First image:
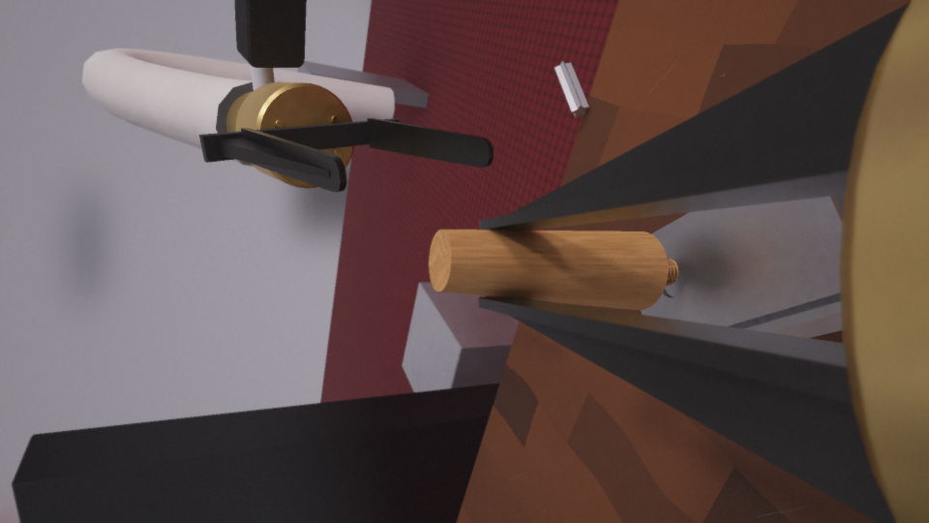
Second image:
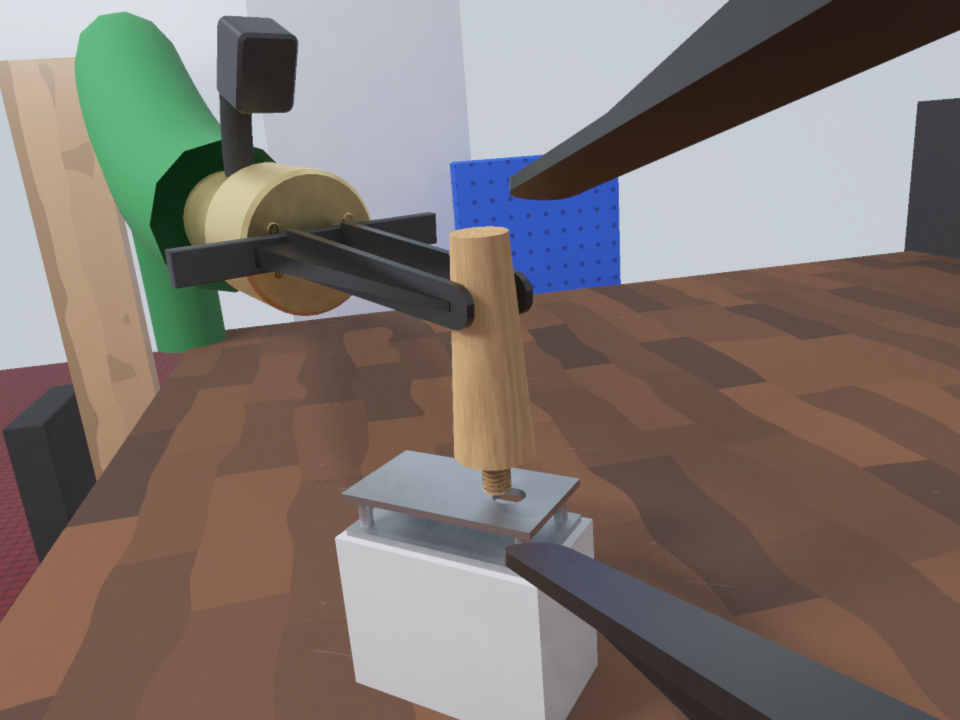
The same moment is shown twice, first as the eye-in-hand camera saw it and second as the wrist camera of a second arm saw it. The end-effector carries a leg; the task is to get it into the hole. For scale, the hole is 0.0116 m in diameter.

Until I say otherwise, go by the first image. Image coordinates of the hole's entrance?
[671, 281]

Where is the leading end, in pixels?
[668, 272]

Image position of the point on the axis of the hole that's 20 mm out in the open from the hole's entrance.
[629, 282]

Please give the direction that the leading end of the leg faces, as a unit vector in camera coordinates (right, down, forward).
[0.91, 0.05, 0.40]

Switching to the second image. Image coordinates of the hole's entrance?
[509, 495]

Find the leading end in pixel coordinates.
[497, 488]

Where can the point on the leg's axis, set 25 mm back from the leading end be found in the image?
[492, 421]

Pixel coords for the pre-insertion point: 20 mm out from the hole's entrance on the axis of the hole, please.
[505, 441]

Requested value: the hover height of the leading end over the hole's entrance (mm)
3.4

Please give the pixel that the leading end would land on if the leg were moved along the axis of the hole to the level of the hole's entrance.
[498, 497]

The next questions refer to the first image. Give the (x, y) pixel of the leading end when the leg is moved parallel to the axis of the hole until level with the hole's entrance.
[675, 272]

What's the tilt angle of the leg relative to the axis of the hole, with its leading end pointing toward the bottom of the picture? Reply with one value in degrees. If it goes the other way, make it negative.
2

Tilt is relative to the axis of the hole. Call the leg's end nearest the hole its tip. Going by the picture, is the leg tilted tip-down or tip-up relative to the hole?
tip-down

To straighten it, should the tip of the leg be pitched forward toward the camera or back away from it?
The tip should be pitched back away from the camera.

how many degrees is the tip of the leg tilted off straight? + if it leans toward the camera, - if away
+3°

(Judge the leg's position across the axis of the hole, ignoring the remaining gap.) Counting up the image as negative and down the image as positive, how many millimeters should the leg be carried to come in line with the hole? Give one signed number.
+3.5 mm

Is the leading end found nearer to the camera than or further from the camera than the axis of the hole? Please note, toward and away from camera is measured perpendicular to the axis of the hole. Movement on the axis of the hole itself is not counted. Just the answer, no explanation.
nearer

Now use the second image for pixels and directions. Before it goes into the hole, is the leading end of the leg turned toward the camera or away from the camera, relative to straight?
away

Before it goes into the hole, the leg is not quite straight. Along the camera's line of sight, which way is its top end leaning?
Toward the camera
